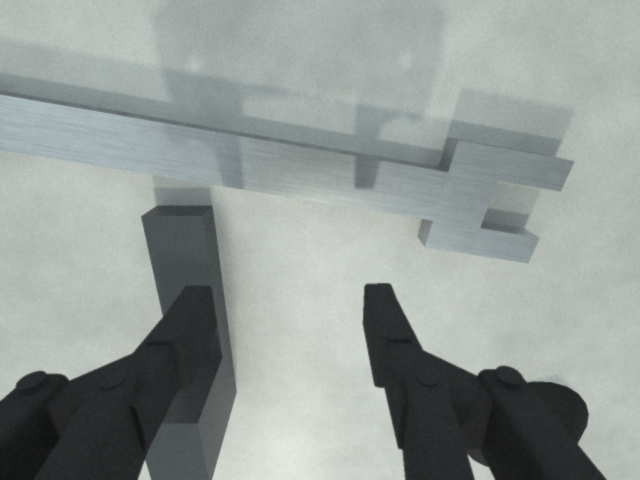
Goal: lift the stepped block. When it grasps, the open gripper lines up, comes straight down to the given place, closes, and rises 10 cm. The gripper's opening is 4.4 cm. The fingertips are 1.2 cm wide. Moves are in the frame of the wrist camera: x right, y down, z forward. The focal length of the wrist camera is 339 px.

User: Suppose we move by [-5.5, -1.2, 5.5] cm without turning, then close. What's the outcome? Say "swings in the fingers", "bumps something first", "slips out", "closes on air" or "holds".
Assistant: holds

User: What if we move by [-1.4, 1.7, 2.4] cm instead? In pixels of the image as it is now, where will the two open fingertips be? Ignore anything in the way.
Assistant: [196, 340] and [315, 339]

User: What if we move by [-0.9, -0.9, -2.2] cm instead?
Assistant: [148, 286] and [338, 284]

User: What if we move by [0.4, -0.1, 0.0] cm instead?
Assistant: [227, 302] and [375, 300]

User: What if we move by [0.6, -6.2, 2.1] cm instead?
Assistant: [250, 122] and [372, 120]
